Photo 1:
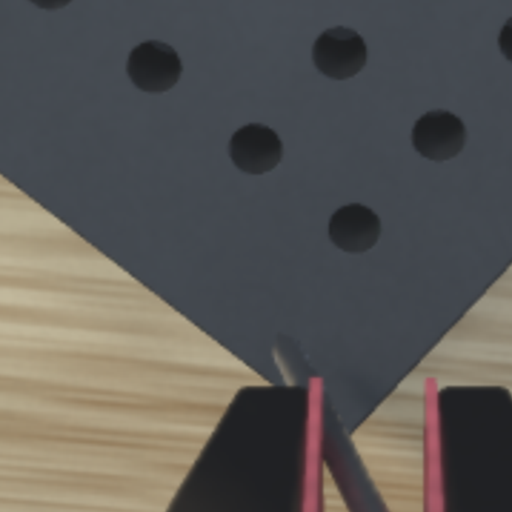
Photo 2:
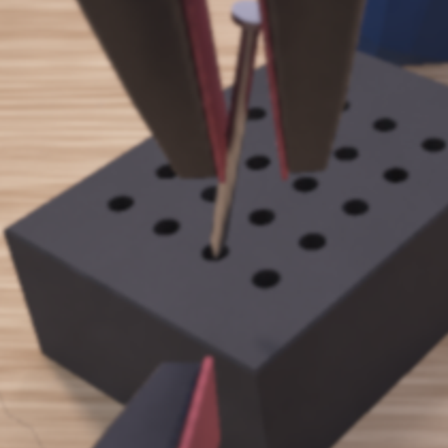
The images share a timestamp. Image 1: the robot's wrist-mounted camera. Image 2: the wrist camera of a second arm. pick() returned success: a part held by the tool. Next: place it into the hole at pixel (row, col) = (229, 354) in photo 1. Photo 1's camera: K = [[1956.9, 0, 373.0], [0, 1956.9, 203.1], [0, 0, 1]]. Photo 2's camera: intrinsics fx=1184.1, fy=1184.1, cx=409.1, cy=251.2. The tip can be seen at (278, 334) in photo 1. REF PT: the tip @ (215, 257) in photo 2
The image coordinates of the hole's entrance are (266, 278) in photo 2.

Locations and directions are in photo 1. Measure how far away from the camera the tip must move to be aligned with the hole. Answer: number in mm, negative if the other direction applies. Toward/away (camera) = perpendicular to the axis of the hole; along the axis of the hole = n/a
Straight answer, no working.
-5.1
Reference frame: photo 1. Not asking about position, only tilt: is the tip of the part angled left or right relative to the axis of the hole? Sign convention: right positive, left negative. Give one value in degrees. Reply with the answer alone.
-14
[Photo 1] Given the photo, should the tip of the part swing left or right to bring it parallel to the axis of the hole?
Right
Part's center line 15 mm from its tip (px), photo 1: (327, 429)
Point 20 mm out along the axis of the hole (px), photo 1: (351, 339)
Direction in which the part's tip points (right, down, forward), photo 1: [-0.24, -0.32, 0.92]
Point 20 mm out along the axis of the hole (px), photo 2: (248, 150)
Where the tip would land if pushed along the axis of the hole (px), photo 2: (224, 305)
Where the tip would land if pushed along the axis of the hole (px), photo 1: (284, 291)
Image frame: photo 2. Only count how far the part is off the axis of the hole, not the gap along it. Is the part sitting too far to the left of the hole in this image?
Yes
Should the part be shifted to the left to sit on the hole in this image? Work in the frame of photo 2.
No
